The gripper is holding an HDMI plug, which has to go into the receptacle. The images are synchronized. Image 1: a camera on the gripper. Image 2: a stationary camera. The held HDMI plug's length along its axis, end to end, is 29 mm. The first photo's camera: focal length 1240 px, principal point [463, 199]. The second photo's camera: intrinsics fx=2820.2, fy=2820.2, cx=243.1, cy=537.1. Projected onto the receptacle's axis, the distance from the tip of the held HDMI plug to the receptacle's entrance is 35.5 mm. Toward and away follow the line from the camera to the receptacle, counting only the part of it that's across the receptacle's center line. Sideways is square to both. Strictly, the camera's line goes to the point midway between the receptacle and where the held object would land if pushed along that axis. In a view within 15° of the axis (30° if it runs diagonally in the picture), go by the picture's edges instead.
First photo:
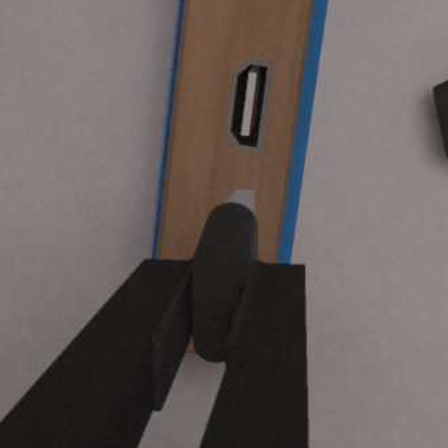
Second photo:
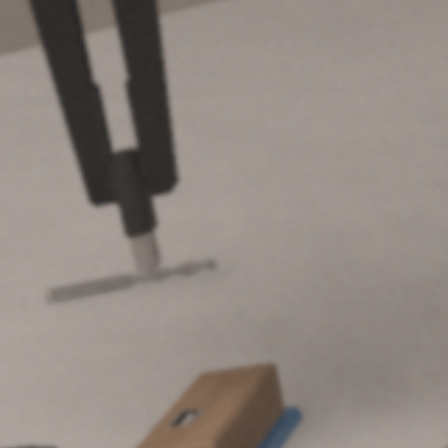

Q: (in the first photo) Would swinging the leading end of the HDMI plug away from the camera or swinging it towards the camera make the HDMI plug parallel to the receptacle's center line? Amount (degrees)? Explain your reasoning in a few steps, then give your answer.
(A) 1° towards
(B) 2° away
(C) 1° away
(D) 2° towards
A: Leading end at [239, 233]
20 mm back along its center line: [223, 287]
If it were straight, that would be at [220, 281]
The difference has a component of 4.0 px away from the camera
At about 7.09 px/mm, that's 4.0 / 7.09 = 0.6 mm
Its tail end leans asin(0.6 / 20) = 2° that way, so its leading end points towards the camera
Answer: B
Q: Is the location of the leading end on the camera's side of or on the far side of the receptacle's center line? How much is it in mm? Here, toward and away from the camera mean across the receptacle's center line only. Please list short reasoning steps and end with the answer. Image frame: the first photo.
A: The first photo: leading end at [239, 233], receptacle at [248, 105]
The second photo: leading end at [150, 267], receptacle at [186, 417]
Let g be the gap along the axis, d the offset away from the first photo's camera, and s the offset to the right in the first photo
s ≈ 7.2 mm
In the first photo it looks 17.3 mm out along the axis: 0.25 g + 0.97 d - 0.07 s = 17.3
In the second photo it looks 37.3 mm out along the axis: 0.97 g + 0.19 d + 0.12 s = 37.3
Solving: g = 35.8 mm, d = 9.1 mm
Answer: Far side, 9.1 mm
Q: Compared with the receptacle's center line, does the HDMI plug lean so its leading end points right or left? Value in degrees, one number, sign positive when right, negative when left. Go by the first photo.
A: -2
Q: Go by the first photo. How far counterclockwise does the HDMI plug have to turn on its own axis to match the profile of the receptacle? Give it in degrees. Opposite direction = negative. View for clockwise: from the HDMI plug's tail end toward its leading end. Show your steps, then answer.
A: Across its leading end, its midline runs from [223, 233] to [254, 234]
Matched to the receptacle, that would run from [223, 231] to [254, 235]
So it's rolled about 7° counterclockwise
Answer: -7
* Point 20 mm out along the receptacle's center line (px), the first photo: [233, 132]
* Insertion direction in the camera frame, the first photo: [-0.05, -0.29, 0.96]
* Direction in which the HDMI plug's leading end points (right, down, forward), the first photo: [-0.07, -0.33, 0.94]
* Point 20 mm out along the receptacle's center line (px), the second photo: [169, 337]
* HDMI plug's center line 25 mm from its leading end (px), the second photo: [127, 166]
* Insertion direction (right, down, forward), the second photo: [0.19, 0.94, 0.27]
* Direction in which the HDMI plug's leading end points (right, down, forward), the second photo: [0.21, 0.95, 0.23]
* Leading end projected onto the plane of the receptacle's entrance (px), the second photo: [179, 408]
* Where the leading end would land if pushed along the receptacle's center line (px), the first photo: [264, 169]
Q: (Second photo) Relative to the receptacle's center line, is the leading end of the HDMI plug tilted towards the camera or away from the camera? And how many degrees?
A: Towards, 3°
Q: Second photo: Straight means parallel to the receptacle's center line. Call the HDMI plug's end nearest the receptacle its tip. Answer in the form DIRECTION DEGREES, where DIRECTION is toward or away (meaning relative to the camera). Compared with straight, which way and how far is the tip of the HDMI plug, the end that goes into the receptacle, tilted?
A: toward 3
